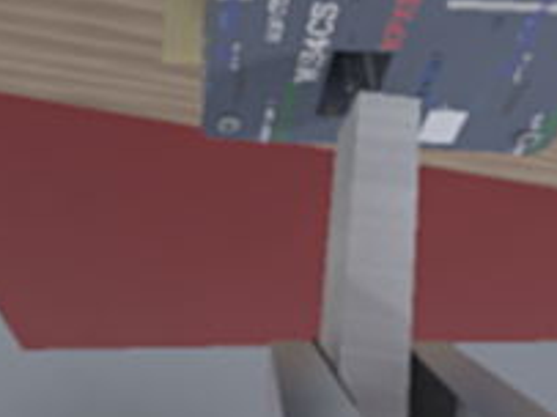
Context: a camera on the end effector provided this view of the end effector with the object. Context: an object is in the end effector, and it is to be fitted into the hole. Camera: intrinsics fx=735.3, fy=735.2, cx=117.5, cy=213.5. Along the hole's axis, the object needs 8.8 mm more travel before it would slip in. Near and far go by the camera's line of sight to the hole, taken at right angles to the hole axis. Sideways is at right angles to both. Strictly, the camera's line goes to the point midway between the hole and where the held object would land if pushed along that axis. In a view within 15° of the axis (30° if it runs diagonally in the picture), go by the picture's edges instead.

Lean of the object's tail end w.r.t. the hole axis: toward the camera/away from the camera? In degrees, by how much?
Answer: away, 14 degrees
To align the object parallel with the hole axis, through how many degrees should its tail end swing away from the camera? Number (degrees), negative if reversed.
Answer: -14
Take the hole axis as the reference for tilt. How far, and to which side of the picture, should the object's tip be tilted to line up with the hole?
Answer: 11° to the left
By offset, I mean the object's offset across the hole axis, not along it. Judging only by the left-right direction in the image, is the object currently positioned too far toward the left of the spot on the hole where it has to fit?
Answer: No
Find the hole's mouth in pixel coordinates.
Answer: (352, 85)
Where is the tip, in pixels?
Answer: (376, 116)
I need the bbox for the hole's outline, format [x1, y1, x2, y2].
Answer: [314, 49, 394, 118]
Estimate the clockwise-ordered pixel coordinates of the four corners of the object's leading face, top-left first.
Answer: (359, 90), (420, 98), (391, 139), (337, 132)
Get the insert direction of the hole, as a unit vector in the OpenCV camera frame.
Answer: [0.08, -0.80, 0.59]
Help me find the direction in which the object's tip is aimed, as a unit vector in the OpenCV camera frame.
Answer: [0.17, -0.93, 0.33]
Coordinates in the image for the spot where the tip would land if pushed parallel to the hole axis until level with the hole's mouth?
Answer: (370, 82)
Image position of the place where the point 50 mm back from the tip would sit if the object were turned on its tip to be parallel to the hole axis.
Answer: (423, 370)
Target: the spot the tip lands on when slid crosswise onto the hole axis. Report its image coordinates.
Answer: (357, 119)
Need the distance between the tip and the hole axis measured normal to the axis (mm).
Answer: 3.3 mm
